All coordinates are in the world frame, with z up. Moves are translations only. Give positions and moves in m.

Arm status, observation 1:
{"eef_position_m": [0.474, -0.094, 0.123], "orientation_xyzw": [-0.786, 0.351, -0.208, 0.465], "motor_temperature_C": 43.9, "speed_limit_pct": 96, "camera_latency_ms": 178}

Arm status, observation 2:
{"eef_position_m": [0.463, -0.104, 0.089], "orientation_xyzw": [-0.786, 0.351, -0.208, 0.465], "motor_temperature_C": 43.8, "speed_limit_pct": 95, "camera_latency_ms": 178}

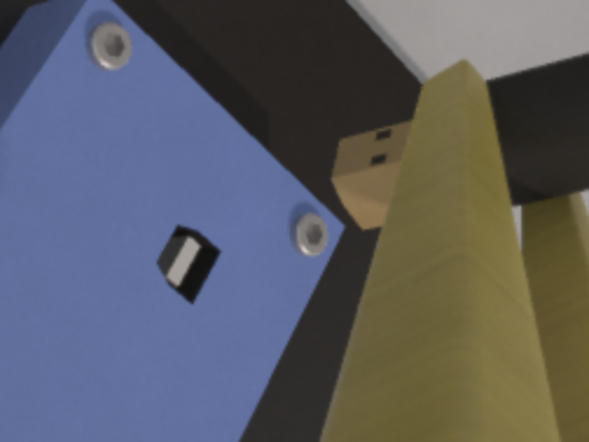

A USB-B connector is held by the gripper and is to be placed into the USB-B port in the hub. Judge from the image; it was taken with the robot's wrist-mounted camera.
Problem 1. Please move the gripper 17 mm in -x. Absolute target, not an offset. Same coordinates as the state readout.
[0.446, -0.104, 0.089]

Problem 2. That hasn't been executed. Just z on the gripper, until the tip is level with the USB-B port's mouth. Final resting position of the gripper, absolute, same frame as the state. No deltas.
[0.463, -0.104, 0.049]

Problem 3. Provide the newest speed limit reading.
95%
